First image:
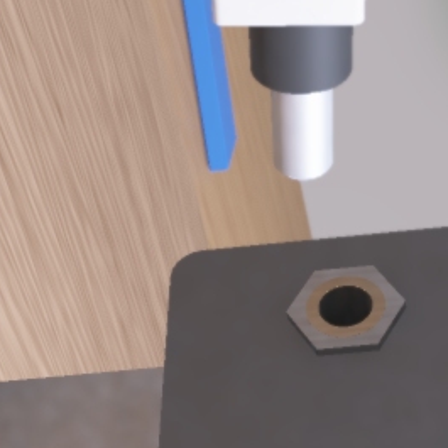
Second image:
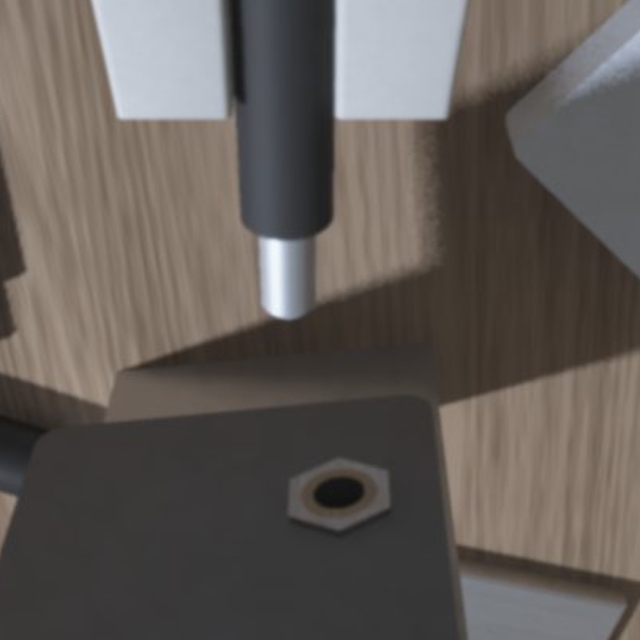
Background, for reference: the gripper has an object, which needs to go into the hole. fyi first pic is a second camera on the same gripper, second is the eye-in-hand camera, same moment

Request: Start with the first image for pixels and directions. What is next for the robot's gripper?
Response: Swing the object's rear end 7.3° left and 6.2° closer to the camera, pivoting on its tip. Shift the object 2 mm right and 2 mm farther from the camera. Then guide it straight in.

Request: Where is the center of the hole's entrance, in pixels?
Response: [345, 306]

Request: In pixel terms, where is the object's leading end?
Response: [302, 167]

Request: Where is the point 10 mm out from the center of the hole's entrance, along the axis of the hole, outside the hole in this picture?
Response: [335, 242]

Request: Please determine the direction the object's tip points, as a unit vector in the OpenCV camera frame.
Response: [0.00, 0.75, 0.67]

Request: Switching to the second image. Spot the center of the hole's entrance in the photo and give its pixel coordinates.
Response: [338, 492]

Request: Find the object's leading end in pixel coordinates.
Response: [289, 307]

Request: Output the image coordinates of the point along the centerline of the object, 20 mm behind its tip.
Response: [285, 130]

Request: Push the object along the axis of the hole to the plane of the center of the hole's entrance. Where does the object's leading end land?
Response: [316, 485]

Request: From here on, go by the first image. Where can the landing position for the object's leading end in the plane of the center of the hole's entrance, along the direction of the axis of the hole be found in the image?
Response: [330, 325]

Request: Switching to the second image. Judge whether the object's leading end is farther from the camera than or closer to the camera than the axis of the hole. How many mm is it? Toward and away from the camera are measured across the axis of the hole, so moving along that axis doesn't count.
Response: 2 mm farther

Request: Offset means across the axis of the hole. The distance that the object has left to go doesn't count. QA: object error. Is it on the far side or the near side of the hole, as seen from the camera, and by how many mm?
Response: Far side, 2 mm
